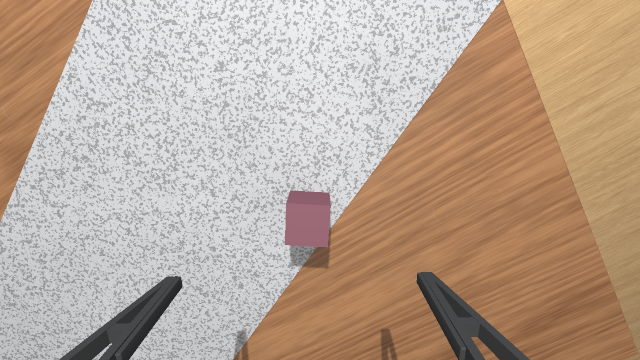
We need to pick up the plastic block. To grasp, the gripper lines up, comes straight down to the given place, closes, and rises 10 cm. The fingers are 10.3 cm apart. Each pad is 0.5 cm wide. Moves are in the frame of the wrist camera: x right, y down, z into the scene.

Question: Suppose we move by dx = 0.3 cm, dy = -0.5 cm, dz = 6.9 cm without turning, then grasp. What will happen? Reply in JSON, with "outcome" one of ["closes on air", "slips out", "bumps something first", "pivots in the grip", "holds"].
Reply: {"outcome": "holds"}

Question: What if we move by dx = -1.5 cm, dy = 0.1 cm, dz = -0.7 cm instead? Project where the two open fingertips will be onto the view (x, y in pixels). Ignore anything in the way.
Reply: (138, 289) and (386, 284)

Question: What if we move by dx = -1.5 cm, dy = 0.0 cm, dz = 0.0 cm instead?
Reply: (149, 281) and (383, 277)

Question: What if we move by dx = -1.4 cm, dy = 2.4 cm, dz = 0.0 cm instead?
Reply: (149, 336) and (384, 332)

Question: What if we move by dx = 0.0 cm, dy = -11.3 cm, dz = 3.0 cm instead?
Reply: (208, 53) and (397, 50)

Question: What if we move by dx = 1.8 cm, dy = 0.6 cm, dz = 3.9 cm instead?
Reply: (245, 267) and (424, 263)

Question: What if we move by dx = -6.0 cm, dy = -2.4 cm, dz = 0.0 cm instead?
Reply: (47, 227) and (281, 223)

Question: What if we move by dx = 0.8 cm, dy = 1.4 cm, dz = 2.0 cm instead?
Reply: (217, 295) and (419, 291)
